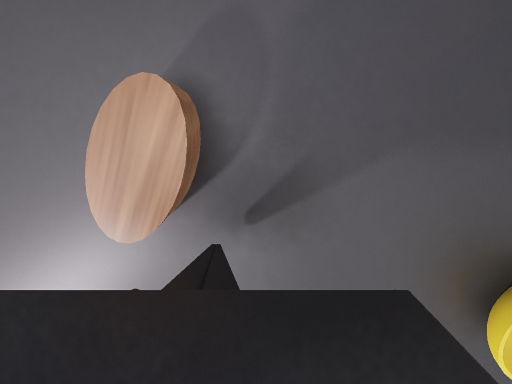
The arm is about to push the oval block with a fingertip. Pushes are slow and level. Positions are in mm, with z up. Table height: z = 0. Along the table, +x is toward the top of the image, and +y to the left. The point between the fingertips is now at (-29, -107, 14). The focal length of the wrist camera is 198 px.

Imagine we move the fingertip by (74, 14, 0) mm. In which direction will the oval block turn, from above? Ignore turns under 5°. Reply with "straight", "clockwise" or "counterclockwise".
counterclockwise

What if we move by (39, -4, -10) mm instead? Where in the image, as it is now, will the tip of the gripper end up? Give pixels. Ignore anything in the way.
(221, 186)
